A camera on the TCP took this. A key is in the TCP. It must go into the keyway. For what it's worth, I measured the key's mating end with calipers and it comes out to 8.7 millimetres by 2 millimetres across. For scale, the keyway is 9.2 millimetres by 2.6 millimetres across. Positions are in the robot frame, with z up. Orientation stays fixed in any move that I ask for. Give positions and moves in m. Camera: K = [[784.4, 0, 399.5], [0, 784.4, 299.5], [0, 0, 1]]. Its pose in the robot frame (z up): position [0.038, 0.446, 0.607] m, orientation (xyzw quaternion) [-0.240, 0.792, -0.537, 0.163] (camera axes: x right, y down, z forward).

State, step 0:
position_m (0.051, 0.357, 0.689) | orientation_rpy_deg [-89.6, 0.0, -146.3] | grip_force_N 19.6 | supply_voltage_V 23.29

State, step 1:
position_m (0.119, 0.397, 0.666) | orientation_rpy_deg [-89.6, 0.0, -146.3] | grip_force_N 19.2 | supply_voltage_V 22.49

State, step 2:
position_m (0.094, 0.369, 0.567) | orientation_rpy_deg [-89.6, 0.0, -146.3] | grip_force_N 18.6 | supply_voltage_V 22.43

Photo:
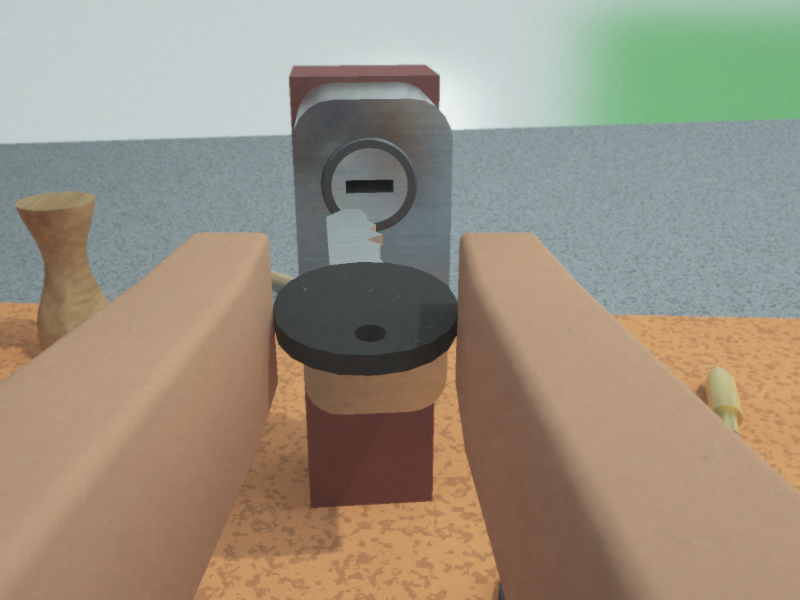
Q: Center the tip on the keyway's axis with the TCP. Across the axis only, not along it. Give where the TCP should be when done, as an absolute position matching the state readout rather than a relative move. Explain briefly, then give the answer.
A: Now at (0.094, 0.369, 0.567)
Move by (-0.003, -0.003, 0.000)
x: 0.094 - 0.003 = 0.091
y: 0.369 - 0.003 = 0.366
z: 0.567 + 0.000 = 0.567
Answer: (0.091, 0.366, 0.567)

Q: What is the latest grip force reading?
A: 18.6 N

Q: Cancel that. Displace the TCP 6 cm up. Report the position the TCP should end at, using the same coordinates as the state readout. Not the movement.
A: (0.094, 0.369, 0.627)
